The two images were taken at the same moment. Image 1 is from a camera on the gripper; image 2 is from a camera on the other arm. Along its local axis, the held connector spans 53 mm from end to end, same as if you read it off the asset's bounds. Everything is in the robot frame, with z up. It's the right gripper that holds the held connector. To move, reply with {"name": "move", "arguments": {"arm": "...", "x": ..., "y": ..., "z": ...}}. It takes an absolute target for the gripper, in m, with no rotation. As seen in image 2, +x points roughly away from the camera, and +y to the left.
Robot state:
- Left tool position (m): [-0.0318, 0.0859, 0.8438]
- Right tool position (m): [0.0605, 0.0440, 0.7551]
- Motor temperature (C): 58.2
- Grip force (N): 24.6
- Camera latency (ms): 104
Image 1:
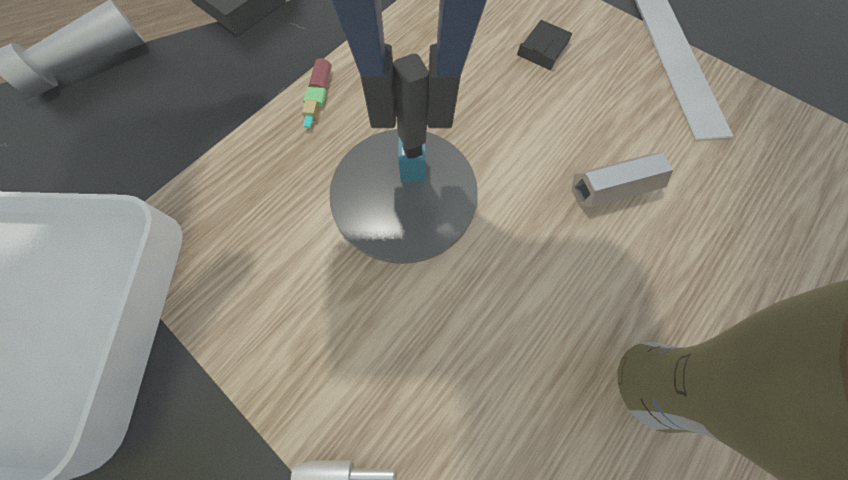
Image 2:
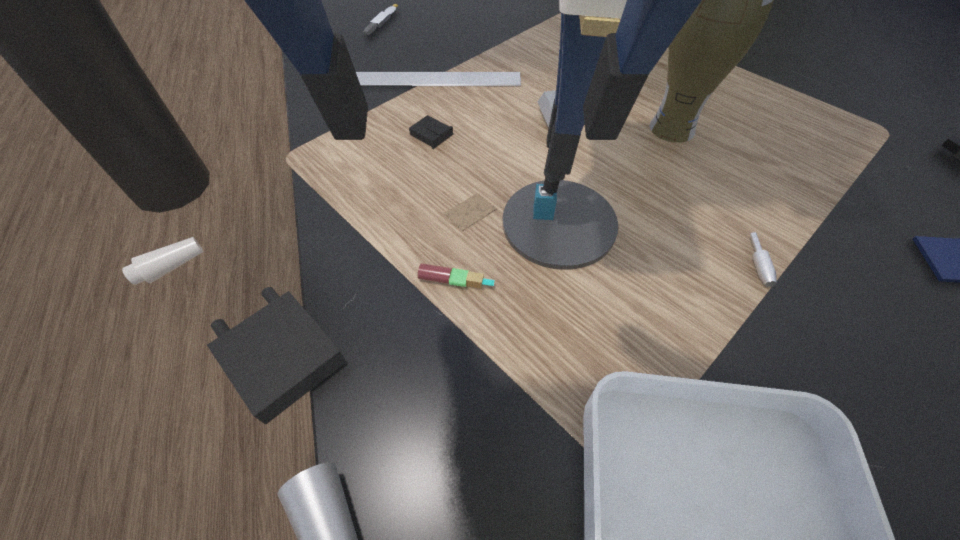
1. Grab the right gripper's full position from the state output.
[0.0605, 0.0440, 0.7551]

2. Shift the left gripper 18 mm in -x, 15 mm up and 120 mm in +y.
{"name": "move", "arguments": {"arm": "left", "x": -0.0498, "y": 0.2059, "z": 0.8588}}

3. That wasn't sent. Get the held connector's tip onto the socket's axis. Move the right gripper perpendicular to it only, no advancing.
{"name": "move", "arguments": {"arm": "right", "x": 0.0604, "y": 0.0465, "z": 0.7551}}
